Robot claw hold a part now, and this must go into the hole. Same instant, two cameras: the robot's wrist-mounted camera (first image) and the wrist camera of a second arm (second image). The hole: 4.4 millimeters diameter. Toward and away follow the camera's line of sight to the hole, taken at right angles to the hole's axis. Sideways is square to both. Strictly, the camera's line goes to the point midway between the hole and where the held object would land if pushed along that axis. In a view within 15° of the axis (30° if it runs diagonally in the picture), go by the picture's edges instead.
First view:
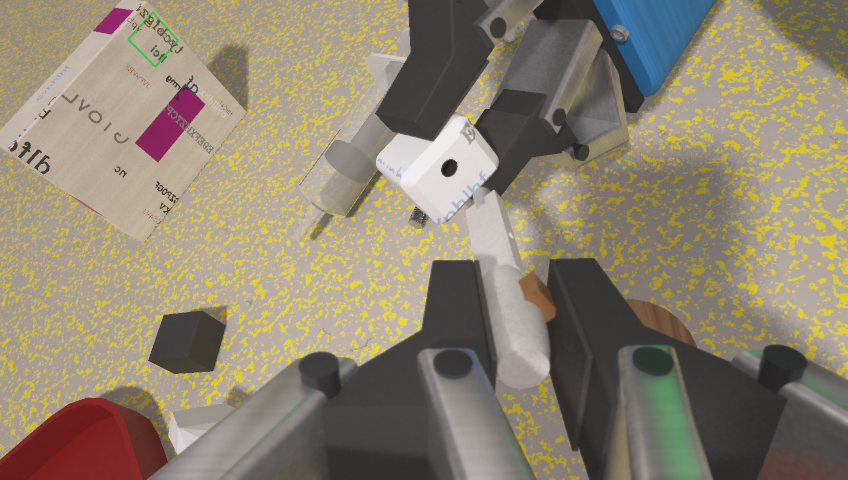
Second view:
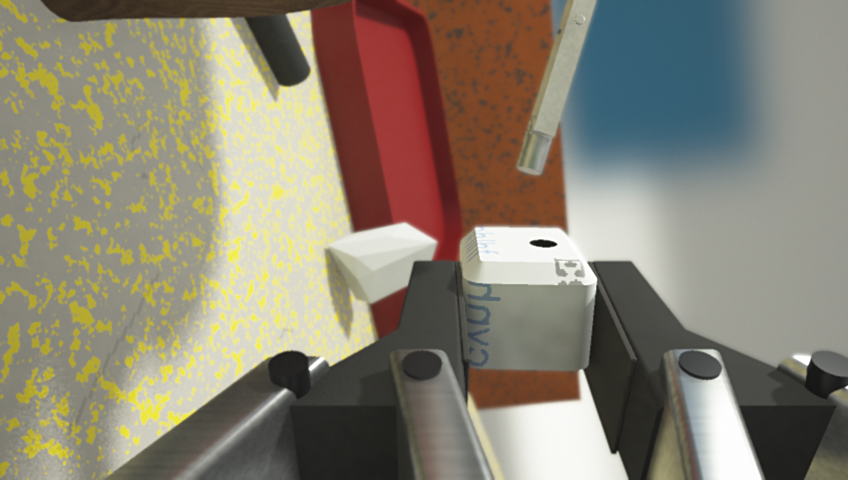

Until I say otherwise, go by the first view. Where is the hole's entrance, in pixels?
(449, 168)
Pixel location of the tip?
(481, 195)
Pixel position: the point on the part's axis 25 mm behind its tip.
(495, 253)
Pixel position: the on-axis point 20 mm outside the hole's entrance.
(499, 200)
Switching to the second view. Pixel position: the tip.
(528, 170)
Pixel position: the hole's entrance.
(543, 243)
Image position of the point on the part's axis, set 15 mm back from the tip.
(557, 78)
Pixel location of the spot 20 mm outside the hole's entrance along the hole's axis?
(552, 113)
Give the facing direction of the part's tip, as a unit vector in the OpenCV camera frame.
[-0.30, 0.95, -0.06]
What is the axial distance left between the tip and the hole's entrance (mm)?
11.4 mm
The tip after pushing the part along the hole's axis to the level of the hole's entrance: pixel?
(524, 242)
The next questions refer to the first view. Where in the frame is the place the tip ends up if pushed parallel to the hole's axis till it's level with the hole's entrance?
(454, 177)
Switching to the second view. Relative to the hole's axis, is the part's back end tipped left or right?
right
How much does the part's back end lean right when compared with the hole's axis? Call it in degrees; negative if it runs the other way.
13
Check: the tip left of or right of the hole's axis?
left
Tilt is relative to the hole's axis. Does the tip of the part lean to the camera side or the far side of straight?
It leans to the camera side, by 24°.
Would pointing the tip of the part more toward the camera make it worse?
Yes
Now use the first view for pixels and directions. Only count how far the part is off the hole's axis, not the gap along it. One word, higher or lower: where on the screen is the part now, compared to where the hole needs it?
lower
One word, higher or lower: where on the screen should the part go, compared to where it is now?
higher
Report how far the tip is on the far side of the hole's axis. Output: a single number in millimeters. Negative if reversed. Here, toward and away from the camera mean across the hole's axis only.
2.8
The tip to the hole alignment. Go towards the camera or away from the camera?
towards
